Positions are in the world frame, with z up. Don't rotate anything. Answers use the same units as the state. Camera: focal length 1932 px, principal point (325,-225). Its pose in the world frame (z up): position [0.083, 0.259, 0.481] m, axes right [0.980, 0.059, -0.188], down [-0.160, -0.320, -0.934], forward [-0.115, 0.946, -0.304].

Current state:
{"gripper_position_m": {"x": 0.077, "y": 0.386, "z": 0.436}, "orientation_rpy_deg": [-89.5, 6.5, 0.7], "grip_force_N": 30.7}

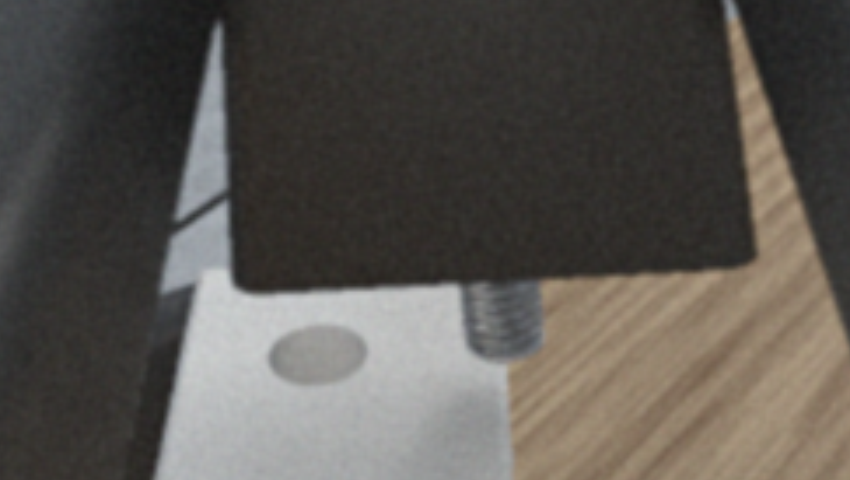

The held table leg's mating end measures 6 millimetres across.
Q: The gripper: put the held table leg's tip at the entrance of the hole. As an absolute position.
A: {"x": 0.063, "y": 0.389, "z": 0.435}
